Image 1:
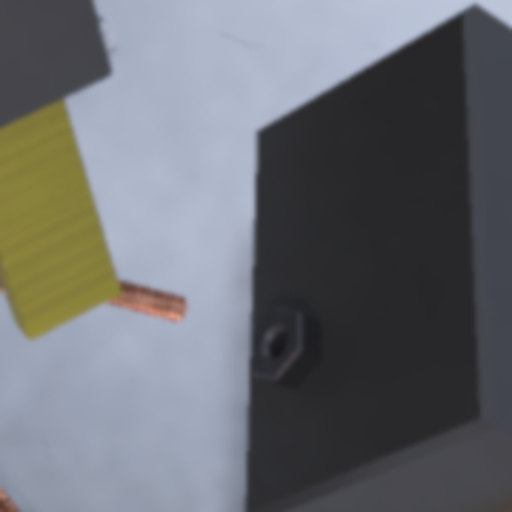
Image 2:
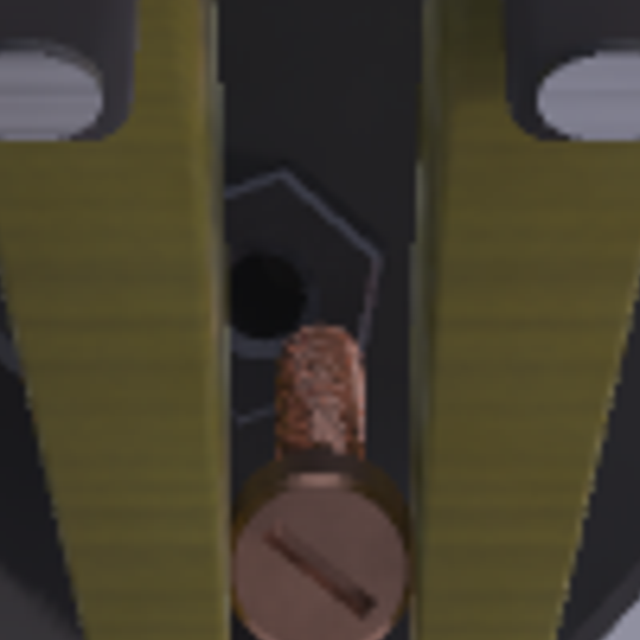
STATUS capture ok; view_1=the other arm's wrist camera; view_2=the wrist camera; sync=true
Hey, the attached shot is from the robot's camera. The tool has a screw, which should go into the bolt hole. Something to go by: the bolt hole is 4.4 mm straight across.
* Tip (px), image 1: [179, 309]
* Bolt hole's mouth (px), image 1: [274, 342]
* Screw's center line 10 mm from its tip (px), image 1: [126, 295]
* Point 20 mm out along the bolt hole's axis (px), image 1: [177, 298]
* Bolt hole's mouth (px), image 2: [261, 299]
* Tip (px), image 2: [320, 365]
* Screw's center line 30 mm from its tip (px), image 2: [320, 564]
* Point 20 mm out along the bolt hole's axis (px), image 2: [210, 357]
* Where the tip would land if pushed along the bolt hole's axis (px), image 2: [365, 298]
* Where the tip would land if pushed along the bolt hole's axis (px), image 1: [289, 358]
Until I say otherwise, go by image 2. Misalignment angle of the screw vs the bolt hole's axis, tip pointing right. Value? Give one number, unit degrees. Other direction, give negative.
-6
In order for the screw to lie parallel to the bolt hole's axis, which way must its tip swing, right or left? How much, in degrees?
Right, 6°
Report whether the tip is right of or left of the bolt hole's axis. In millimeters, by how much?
Right, 5.3 mm
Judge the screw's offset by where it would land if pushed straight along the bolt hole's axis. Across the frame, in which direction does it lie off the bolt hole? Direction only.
right
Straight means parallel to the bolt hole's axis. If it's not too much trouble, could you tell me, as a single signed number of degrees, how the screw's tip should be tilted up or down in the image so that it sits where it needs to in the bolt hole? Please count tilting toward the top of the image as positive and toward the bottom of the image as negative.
-6°
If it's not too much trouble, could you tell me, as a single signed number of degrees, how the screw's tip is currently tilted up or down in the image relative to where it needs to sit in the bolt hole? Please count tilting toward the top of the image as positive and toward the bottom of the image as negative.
+6°
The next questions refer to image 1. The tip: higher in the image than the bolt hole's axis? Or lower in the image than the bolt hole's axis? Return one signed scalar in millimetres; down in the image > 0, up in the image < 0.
1.2
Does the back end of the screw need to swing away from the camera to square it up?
Yes
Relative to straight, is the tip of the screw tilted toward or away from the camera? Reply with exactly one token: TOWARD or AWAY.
AWAY
